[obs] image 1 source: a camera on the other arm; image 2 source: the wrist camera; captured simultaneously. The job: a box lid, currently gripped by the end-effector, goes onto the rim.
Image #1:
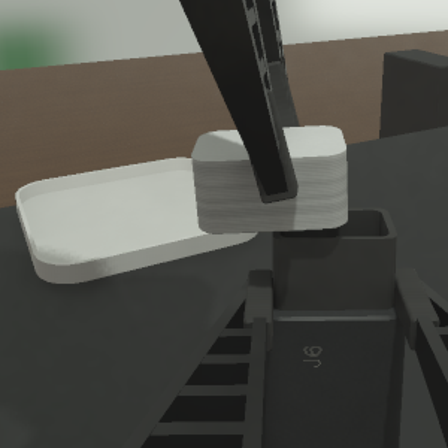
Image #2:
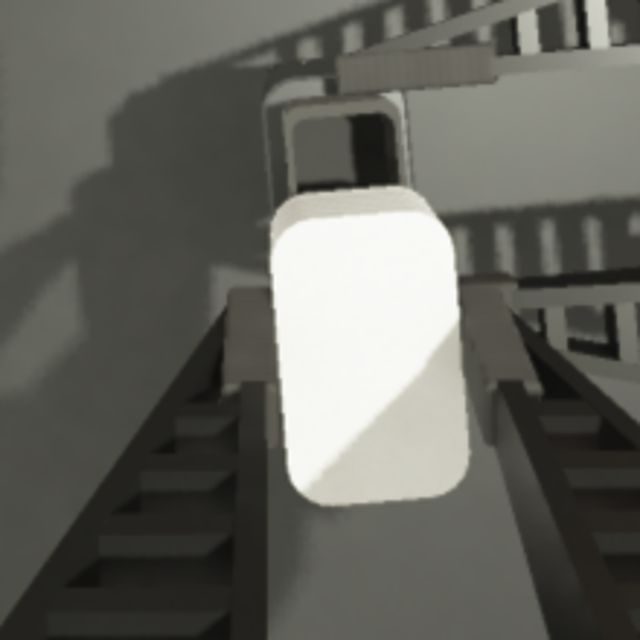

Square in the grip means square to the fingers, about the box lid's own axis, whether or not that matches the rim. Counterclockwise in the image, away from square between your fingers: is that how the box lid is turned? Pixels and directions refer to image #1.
Yes
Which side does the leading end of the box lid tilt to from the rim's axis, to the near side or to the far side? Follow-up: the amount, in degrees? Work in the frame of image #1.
0 degrees
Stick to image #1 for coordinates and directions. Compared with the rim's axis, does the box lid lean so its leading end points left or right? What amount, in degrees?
2 degrees right
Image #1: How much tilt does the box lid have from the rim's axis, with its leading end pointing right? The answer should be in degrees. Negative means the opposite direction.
2
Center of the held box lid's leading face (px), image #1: (273, 211)
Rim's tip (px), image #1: (332, 223)
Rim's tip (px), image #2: (350, 207)
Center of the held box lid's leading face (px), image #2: (359, 317)
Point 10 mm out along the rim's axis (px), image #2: (355, 220)
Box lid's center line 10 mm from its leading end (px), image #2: (366, 341)
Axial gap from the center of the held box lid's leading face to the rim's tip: 3 mm
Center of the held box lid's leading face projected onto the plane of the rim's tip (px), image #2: (357, 311)
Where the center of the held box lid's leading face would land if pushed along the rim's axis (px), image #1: (273, 223)
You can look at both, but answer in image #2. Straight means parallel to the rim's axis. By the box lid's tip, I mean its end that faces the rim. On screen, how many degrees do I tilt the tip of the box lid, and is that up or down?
2°, down
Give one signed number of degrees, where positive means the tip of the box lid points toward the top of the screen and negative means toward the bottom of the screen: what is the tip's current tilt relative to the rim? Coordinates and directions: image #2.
2
